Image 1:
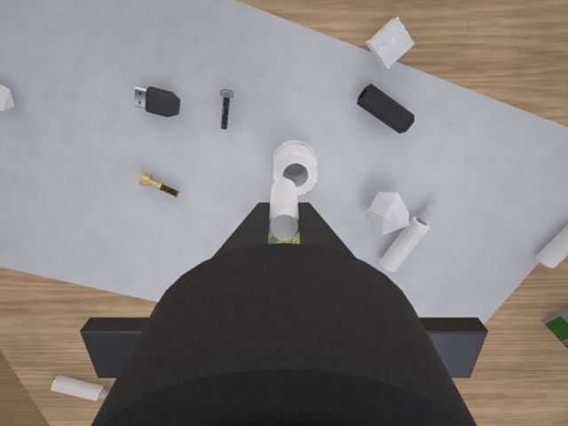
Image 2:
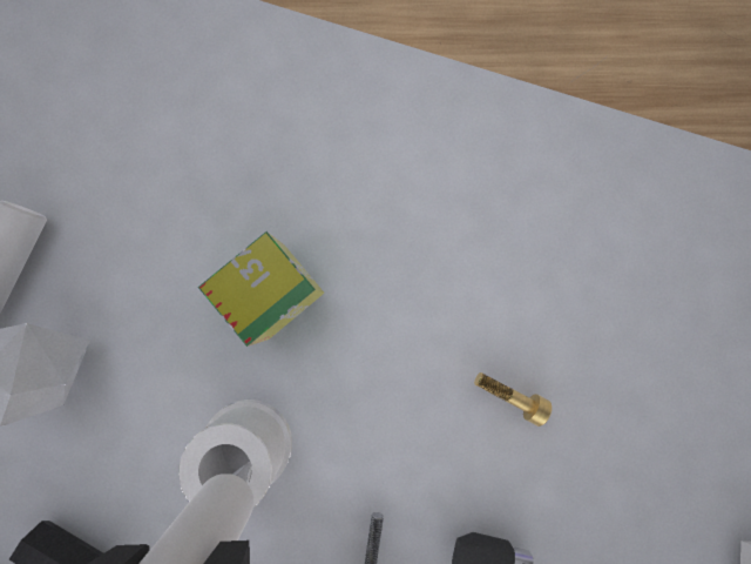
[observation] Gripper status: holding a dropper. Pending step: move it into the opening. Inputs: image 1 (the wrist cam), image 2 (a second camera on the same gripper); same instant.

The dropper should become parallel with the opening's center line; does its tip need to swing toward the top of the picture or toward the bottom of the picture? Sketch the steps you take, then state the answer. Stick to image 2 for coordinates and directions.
Tip at (249, 465)
30 mm back along its center line: (217, 514)
If it were straight, that would be at (217, 508)
The difference has a component of 5.5 px toward the bottom of the picture
At about 3.88 px/mm, that's 5.5 / 3.88 = 1.4 mm
Its rear end leans asin(1.4 / 30) = 3° that way, so its tip points toward the top of the picture
So: down
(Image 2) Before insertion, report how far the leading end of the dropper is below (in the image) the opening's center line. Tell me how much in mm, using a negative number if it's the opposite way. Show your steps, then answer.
Tip at (249, 465), opening at (225, 471)
Gap along the axis ≈ 0.2 mm
Pushed straight in, it lands at (249, 465)
Its miss has a component of 5.8 px toward the top of the picture
Scale that way ≈ 3.02 px/mm
Offset = 5.8 / 3.02 = 1.9 mm
So: -1.9
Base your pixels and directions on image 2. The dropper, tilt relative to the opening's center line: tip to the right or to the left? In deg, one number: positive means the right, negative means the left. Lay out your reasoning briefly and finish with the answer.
Tip at (249, 465)
30 mm back along its center line: (217, 514)
If it were straight, that would be at (217, 508)
The difference has a component of 0.6 px to the right
At about 3.78 px/mm, that's 0.6 / 3.78 = 0.2 mm
Its rear end leans asin(0.2 / 30) = 0° that way
So: 0
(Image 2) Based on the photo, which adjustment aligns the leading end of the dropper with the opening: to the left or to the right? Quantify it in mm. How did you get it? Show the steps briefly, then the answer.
Tip at (249, 465), opening at (225, 471)
Gap along the axis ≈ 0.2 mm
Pushed straight in, it lands at (249, 465)
Its miss has a component of 24.2 px to the right
Scale that way ≈ 2.96 px/mm
Offset = 24.2 / 2.96 = 8.2 mm
So: left, 8.2 mm
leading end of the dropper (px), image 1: (283, 177)
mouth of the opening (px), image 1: (295, 175)
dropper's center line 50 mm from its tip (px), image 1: (283, 206)
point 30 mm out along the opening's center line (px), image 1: (297, 192)
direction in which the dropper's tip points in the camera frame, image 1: [0.00, -0.43, 0.90]
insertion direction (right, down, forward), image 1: [0.00, -0.47, 0.88]
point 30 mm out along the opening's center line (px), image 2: (186, 516)
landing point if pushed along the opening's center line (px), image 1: (283, 177)
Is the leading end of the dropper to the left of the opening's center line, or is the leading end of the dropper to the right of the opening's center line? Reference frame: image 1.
left
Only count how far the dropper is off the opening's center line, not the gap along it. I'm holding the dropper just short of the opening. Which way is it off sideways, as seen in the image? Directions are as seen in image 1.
Left.
